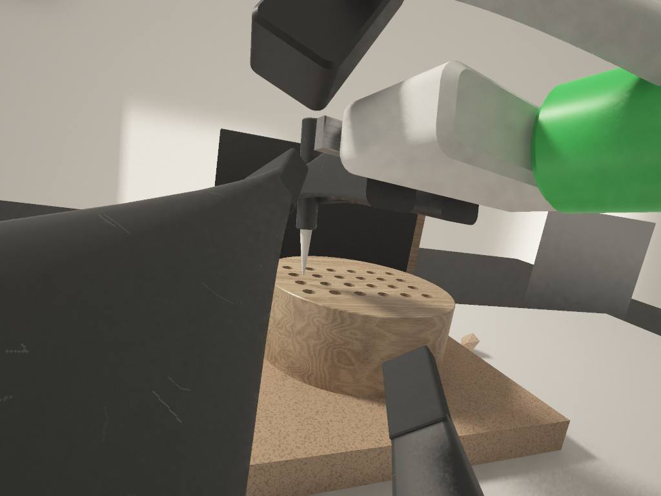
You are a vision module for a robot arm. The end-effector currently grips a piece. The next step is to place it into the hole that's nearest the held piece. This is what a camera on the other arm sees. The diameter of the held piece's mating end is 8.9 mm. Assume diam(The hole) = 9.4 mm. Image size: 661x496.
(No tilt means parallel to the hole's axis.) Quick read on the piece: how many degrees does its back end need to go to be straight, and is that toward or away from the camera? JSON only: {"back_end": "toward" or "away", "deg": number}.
{"back_end": "toward", "deg": 2}
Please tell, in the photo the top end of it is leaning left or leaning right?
left
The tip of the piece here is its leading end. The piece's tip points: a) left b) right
b
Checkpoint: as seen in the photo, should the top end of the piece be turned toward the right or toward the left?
right
